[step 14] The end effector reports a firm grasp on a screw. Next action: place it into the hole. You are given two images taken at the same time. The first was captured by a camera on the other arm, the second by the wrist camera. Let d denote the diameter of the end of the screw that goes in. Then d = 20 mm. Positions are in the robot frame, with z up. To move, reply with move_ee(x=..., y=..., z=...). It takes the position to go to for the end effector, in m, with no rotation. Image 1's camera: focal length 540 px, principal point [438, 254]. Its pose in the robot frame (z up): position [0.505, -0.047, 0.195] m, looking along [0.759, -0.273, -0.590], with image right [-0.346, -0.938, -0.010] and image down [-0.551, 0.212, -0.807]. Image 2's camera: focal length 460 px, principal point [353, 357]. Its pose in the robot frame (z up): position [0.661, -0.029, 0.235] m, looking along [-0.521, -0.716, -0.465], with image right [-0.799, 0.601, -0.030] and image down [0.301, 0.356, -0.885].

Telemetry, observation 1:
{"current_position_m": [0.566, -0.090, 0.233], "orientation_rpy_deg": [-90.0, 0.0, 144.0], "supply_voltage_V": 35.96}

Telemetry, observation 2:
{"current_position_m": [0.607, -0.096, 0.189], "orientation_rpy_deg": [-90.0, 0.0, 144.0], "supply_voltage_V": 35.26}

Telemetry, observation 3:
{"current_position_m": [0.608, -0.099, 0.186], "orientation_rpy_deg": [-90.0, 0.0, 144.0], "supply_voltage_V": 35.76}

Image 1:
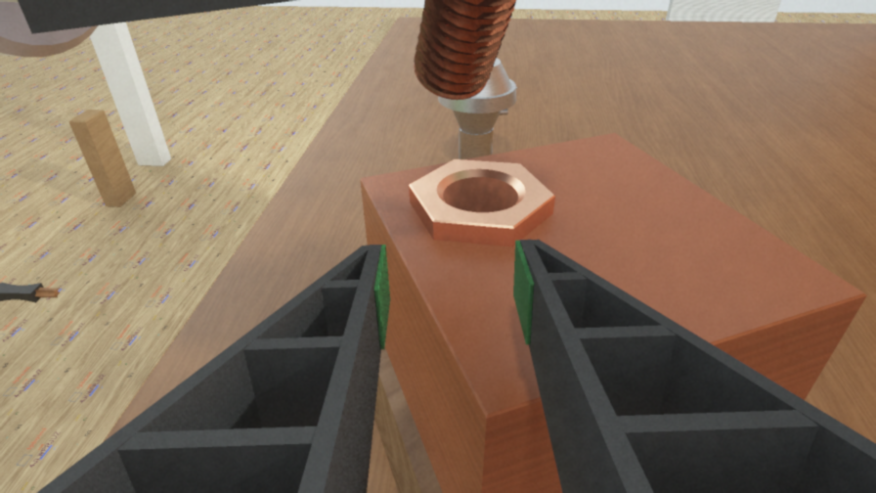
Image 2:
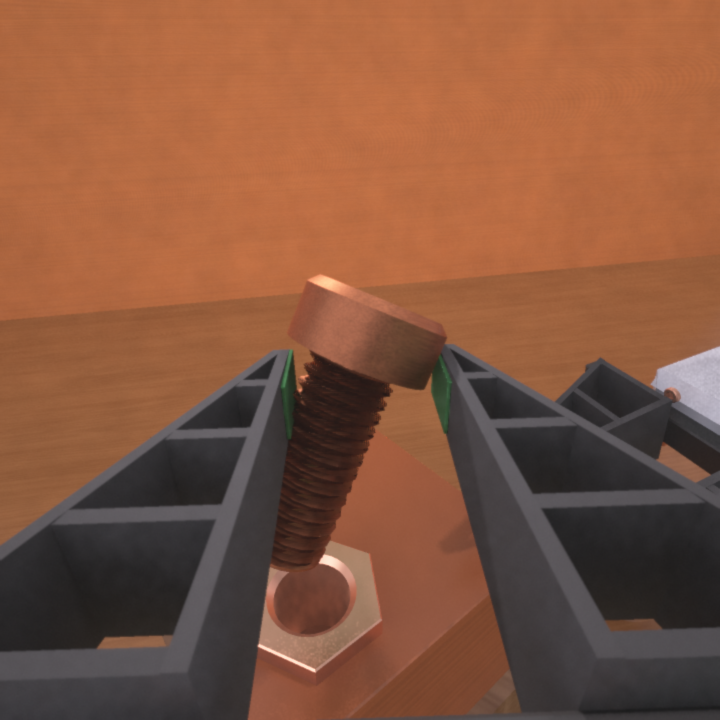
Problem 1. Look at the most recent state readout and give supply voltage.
35.76 V
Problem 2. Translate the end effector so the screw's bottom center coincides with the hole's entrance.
move_ee(x=0.599, y=-0.104, z=0.156)
